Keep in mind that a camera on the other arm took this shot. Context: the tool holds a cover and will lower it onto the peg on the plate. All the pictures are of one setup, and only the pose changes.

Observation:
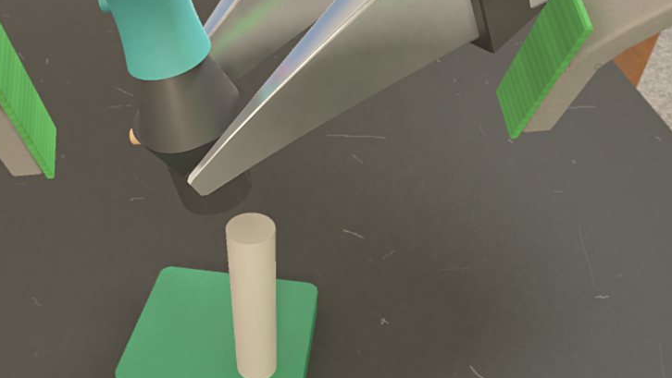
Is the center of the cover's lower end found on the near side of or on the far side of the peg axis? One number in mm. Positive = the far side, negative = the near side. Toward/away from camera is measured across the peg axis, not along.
6
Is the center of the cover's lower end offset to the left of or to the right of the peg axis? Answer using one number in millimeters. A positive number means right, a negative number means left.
-9
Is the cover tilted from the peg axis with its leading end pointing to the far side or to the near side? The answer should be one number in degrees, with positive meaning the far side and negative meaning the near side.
6
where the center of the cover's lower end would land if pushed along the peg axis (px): (218, 217)
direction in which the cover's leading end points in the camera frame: [0.22, 0.64, 0.74]

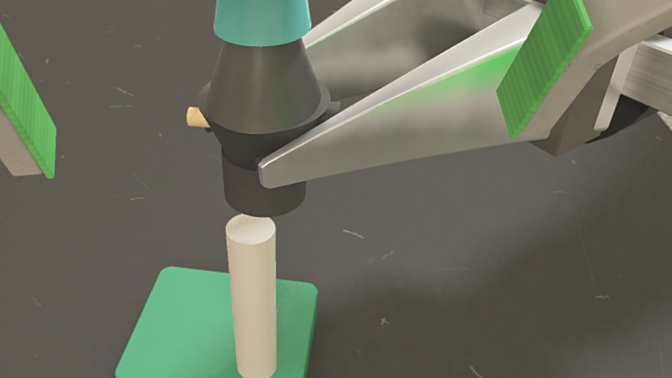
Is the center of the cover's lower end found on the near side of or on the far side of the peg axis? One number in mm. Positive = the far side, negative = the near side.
-9
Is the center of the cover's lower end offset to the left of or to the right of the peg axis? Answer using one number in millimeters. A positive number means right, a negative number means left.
4
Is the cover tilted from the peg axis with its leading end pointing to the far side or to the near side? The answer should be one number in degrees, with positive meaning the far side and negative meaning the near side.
1
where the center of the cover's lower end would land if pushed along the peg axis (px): (266, 247)
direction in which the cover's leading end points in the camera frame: [0.04, 0.73, 0.68]

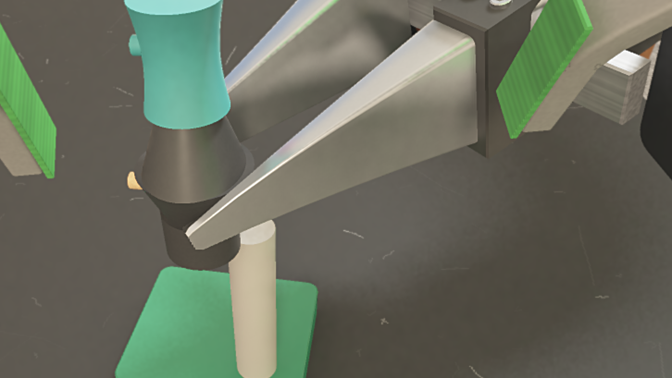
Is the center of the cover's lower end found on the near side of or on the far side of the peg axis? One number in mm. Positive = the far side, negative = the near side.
-6
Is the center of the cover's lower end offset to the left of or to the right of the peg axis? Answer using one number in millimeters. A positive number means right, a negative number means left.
-14
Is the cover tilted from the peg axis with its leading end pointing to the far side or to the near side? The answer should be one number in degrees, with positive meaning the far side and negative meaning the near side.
0
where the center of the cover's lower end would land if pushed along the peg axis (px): (203, 246)
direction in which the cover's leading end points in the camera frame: [0.04, 0.73, 0.68]

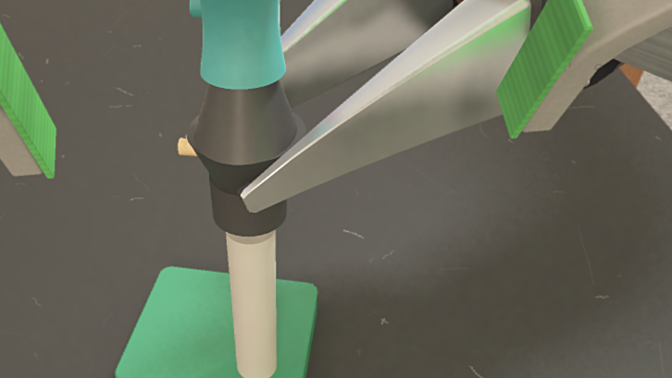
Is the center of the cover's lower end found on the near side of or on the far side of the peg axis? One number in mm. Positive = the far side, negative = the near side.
0
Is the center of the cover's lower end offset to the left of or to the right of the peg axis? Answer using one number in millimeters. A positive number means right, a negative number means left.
0
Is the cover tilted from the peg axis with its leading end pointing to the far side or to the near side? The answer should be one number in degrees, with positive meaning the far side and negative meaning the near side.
0
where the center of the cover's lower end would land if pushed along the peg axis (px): (250, 228)
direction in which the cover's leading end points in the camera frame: [0.04, 0.73, 0.68]

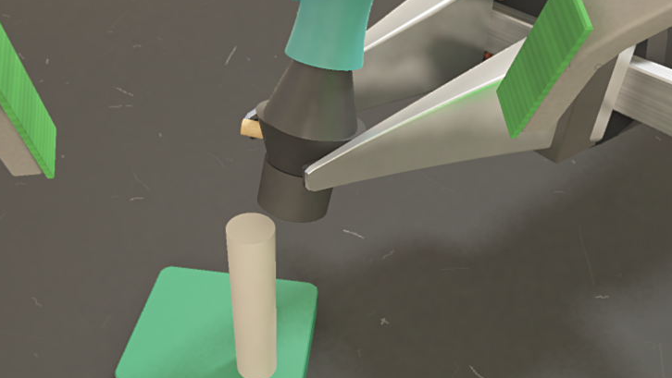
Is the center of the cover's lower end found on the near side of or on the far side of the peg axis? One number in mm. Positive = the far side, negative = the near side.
8
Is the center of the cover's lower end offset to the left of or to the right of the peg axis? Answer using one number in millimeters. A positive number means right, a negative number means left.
12
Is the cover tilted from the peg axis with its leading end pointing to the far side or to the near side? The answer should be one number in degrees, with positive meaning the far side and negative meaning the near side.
-9
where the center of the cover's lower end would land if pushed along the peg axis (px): (291, 211)
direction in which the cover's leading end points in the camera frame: [-0.14, 0.82, 0.55]

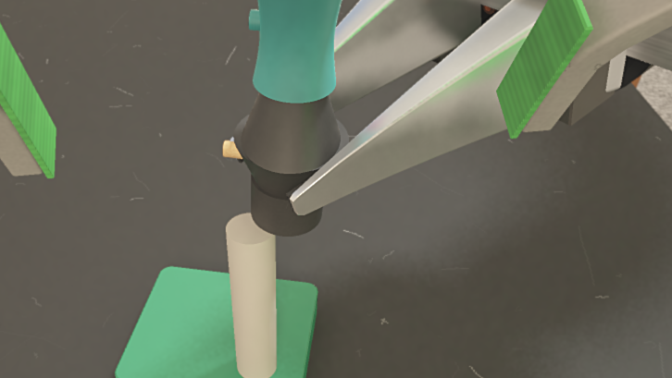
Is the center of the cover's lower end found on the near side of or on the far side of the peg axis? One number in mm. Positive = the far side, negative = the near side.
6
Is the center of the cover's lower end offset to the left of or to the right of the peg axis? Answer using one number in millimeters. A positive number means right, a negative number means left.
11
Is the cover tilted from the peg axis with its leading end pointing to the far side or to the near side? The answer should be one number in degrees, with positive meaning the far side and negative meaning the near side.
4
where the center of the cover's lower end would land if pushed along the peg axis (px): (286, 215)
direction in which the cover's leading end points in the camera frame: [0.01, 0.69, 0.73]

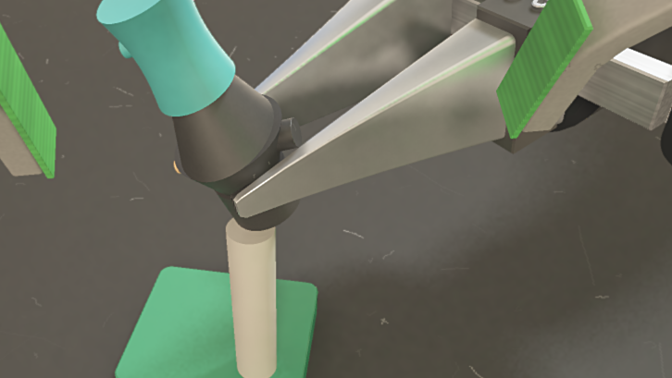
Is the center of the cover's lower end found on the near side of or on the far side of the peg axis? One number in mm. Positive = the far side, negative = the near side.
3
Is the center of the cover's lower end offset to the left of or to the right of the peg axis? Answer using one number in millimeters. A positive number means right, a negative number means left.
5
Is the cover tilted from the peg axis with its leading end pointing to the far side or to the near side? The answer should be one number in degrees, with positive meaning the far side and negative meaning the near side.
9
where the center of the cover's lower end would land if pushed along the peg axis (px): (267, 221)
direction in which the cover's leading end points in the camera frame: [0.41, 0.56, 0.71]

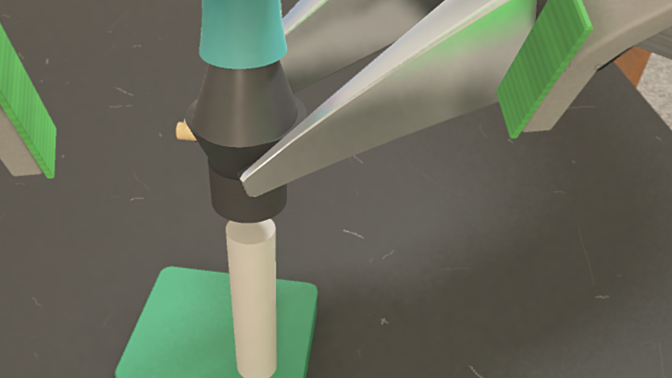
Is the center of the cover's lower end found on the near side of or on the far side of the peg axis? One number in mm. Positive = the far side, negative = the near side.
0
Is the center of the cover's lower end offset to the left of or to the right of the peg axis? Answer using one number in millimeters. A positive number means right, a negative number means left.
0
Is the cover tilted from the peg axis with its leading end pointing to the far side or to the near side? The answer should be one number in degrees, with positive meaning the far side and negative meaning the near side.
0
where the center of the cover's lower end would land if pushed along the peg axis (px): (250, 228)
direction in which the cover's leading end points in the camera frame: [0.04, 0.74, 0.68]
